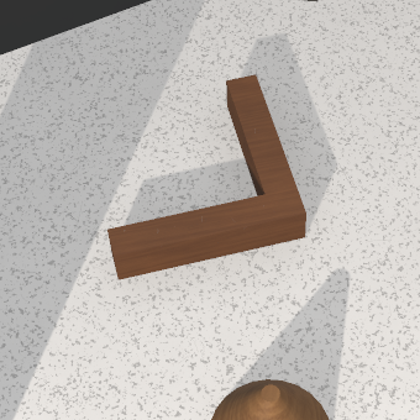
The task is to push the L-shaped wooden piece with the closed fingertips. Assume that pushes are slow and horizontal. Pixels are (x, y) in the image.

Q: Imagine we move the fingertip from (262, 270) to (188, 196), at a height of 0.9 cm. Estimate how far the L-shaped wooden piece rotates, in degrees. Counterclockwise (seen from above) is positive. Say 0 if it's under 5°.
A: -27
